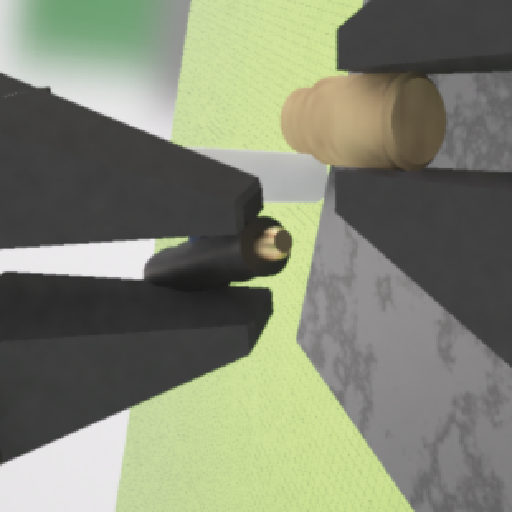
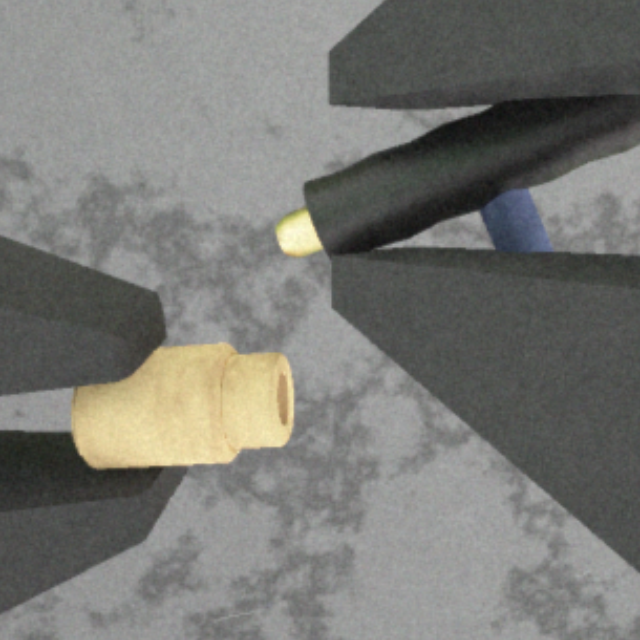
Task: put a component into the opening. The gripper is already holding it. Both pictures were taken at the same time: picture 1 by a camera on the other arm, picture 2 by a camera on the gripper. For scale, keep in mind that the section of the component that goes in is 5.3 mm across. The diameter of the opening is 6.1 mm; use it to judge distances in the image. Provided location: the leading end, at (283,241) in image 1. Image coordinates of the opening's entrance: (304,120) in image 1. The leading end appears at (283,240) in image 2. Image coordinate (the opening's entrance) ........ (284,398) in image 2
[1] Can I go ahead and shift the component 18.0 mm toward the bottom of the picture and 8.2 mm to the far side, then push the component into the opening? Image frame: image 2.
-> Not yet. Tilt the component's rear end 16.7° toward the bottom of the picture and 4.0° to the far side, pivoting on its leading end. Then make that move, and guide it straight in.
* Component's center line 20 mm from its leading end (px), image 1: (220,258)
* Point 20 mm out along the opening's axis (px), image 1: (233,120)
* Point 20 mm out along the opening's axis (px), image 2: (451,388)
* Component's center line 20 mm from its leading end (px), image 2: (447,172)
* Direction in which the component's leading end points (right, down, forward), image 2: [-0.91, 0.38, 0.15]
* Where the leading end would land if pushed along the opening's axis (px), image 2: (258,242)
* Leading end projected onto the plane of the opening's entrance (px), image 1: (295,243)
